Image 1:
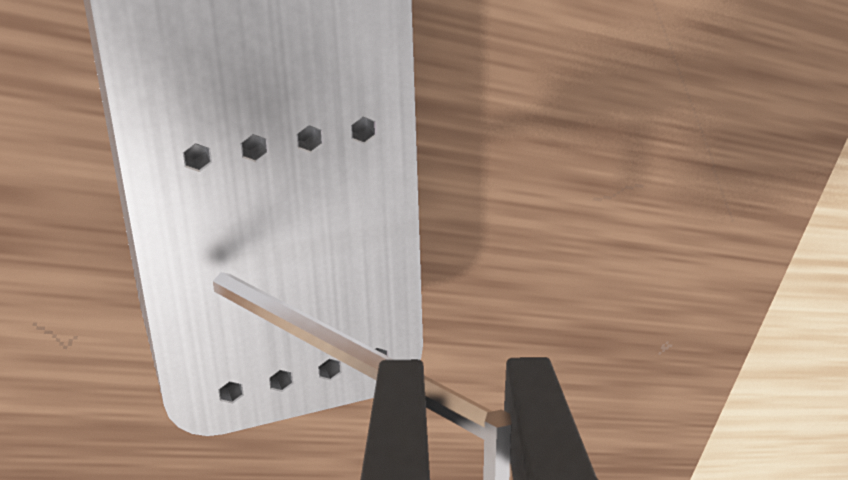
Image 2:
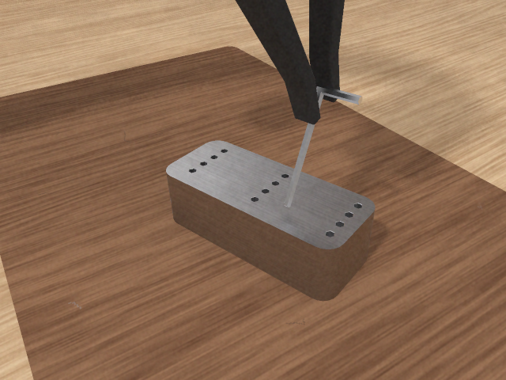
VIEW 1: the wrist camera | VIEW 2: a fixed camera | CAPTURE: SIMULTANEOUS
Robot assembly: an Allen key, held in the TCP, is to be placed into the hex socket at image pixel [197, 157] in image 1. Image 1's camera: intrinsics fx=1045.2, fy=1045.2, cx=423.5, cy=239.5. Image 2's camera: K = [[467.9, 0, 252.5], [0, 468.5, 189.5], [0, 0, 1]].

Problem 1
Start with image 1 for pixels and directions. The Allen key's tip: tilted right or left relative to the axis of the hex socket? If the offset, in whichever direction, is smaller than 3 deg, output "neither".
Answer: left
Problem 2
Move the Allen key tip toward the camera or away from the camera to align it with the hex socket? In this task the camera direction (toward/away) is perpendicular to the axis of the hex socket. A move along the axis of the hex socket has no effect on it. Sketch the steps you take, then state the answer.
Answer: Image 1: tip at (220, 282), hex socket at (197, 157)
Image 2: tip at (286, 205), hex socket at (254, 199)
Let g be the gap along the axis, d the offset away from image 1's camera, and s the offset to the right in image 1
s ≈ -3.8 mm
In image 1 it looks 18.7 mm out along the axis: 0.4 g + 0.91 d + 0.03 s = 18.7
In image 2 it looks -3.5 mm out along the axis: 0.8 g - 0.27 d + 0.53 s = -3.5
Solving: g = 4.5 mm, d = 18.7 mm
Answer: toward
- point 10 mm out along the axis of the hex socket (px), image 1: (209, 184)
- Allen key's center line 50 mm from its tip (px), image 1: (469, 415)
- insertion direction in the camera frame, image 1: [-0.34, -0.44, 0.83]
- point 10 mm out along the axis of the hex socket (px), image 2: (254, 182)
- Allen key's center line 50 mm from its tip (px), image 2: (318, 100)
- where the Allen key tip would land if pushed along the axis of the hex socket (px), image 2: (286, 213)
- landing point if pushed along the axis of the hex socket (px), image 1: (215, 268)
